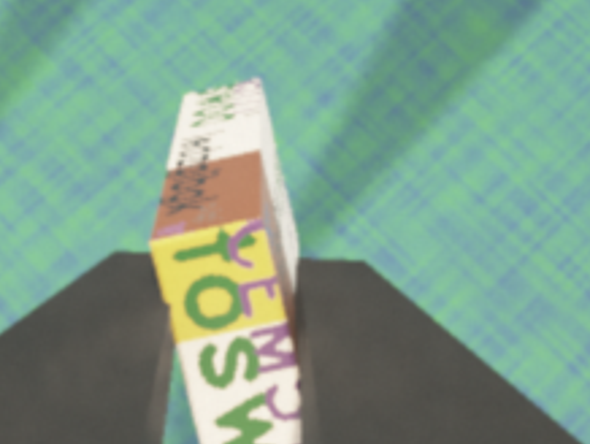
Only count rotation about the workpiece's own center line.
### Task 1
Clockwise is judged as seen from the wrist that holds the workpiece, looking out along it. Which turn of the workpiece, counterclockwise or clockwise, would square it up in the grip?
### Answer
clockwise
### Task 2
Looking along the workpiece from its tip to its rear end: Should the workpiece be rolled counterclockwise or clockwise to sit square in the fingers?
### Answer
counterclockwise
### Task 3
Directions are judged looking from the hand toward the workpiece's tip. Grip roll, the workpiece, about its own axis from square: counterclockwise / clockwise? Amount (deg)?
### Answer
counterclockwise, 15°
